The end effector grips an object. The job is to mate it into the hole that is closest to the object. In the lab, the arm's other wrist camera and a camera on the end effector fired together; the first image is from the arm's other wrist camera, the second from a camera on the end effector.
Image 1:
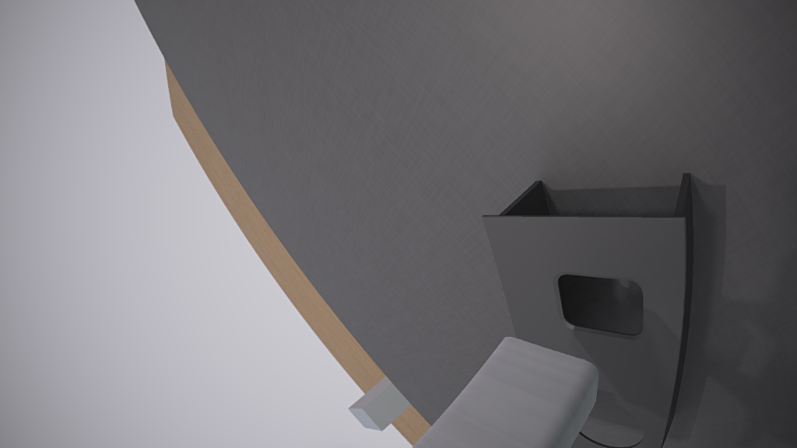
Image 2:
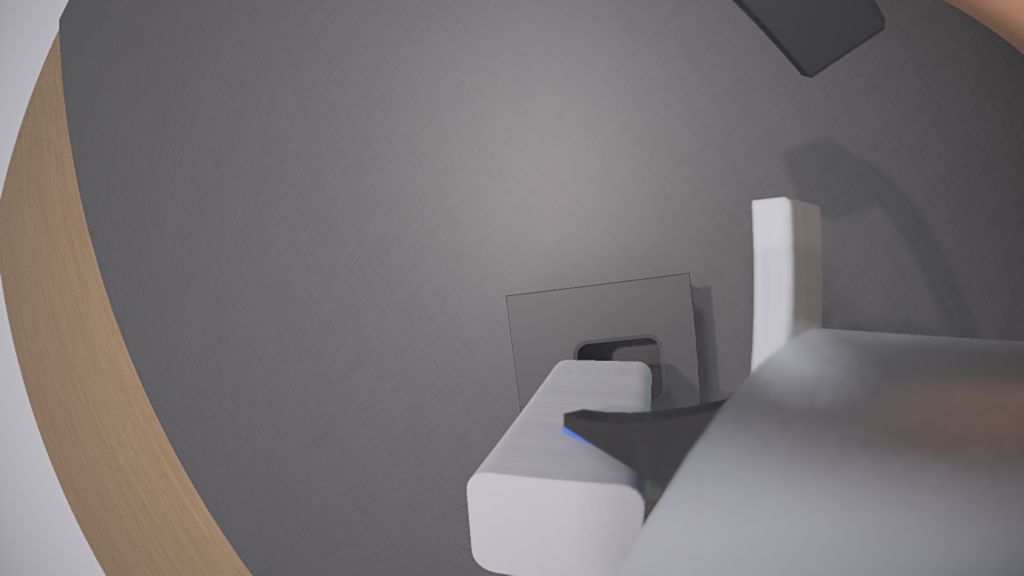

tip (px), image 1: (550, 371)
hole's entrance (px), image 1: (599, 306)
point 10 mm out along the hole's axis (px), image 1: (589, 324)
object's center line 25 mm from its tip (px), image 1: (508, 434)
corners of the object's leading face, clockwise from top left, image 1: (501, 332), (599, 363), (595, 407), (511, 376)
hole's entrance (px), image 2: (619, 372)
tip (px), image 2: (601, 395)
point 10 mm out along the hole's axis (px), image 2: (617, 377)
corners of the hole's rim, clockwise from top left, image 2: (575, 345), (658, 336), (663, 398), (582, 404)
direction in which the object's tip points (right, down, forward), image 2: [0.30, -0.10, 0.95]
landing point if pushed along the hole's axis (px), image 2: (611, 372)
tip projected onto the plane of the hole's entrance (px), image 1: (591, 305)

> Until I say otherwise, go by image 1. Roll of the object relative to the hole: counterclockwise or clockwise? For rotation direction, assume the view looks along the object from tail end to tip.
clockwise

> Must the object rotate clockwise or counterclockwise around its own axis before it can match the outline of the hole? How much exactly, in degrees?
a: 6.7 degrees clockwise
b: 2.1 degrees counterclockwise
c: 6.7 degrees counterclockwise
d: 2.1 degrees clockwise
c

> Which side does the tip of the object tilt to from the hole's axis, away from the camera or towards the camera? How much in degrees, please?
towards, 3.6 degrees

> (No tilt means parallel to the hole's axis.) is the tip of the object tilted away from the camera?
no

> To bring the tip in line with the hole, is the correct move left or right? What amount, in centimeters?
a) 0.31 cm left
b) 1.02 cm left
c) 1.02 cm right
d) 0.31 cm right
d

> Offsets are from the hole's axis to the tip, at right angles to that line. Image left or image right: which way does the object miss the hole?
Image left

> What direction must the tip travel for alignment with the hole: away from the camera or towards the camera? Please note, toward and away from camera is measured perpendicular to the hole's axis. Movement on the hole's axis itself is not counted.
towards

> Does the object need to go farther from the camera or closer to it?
Closer to the camera, by 1.7 mm.

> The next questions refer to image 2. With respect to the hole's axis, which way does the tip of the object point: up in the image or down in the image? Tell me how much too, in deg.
up, 4.0 degrees

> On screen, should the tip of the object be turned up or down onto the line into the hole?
down
